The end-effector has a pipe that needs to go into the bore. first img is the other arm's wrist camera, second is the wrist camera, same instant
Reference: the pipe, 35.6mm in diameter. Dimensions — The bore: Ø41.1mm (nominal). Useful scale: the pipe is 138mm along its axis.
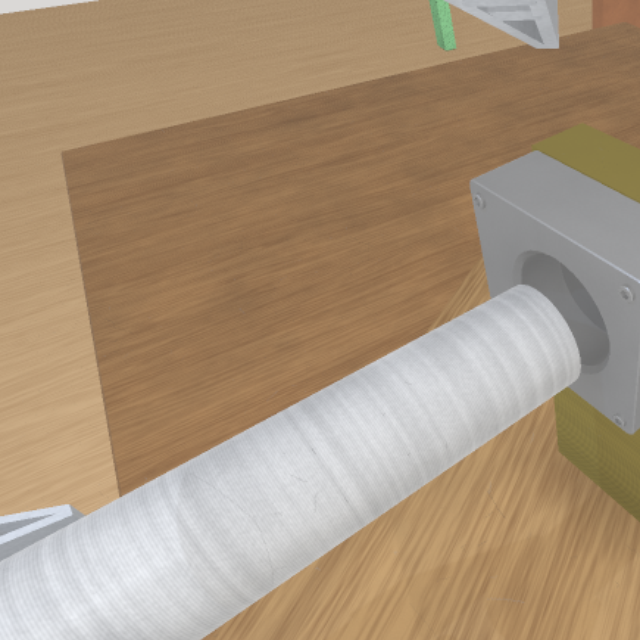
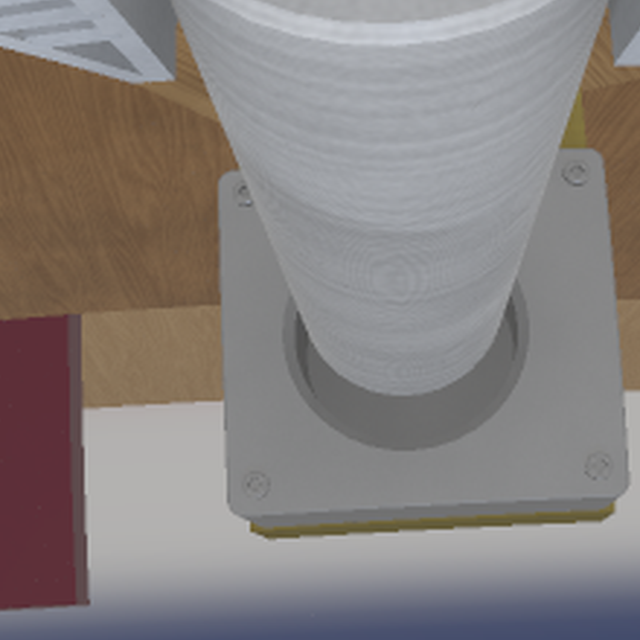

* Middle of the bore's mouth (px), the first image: (558, 315)
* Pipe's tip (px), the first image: (543, 335)
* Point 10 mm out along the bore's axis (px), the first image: (535, 330)
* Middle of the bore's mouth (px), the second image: (405, 329)
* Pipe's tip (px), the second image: (402, 297)
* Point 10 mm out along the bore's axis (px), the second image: (402, 315)
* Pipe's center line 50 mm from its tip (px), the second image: (399, 209)
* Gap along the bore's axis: 7.0 mm
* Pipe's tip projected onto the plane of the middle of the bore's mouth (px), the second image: (404, 307)
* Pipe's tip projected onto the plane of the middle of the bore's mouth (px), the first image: (559, 324)
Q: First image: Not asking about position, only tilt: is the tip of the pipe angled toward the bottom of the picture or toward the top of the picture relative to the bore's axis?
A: Down
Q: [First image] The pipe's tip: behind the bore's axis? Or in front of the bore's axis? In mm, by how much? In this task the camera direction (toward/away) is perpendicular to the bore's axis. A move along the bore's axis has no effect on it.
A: Behind, 3.3 mm
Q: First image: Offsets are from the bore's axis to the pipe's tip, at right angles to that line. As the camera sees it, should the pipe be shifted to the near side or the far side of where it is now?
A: the near side
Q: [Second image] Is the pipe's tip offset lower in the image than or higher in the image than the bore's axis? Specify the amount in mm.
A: Higher, 4.1 mm
